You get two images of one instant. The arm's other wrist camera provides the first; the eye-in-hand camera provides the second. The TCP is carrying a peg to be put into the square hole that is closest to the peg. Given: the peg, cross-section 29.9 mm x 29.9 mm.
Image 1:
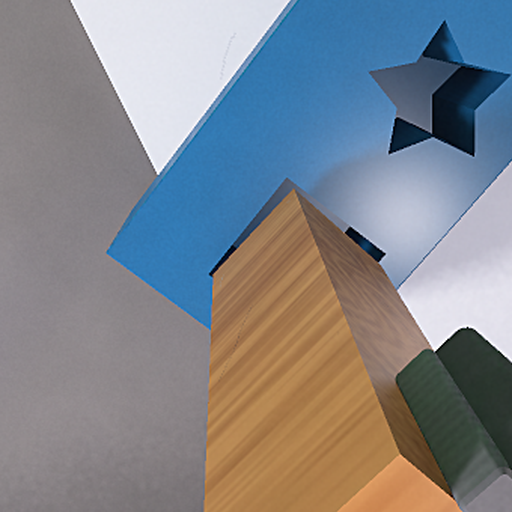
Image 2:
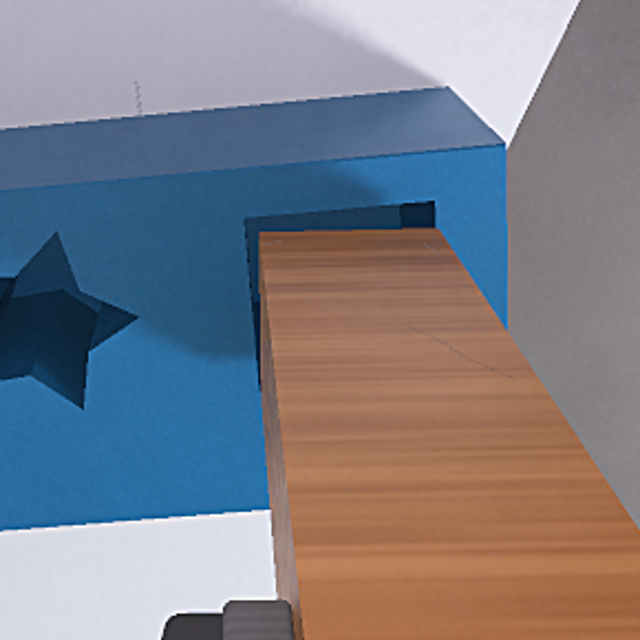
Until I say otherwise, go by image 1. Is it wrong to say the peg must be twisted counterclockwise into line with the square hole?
No
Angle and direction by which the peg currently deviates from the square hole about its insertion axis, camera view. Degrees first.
4° clockwise
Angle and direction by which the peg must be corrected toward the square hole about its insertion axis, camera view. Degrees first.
4° counterclockwise
